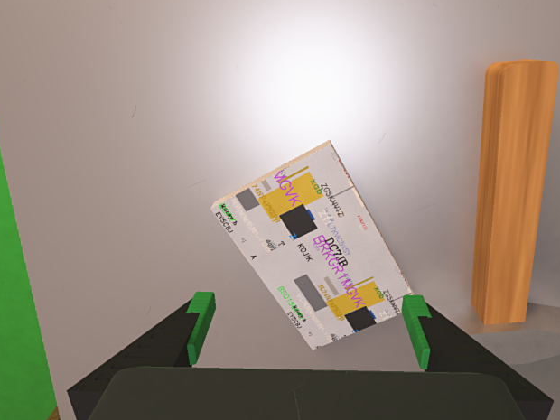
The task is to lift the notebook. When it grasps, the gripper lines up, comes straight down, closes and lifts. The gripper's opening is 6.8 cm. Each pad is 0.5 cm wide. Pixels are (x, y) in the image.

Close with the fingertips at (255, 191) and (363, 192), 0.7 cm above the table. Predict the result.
A finger hits the notebook on the way in.
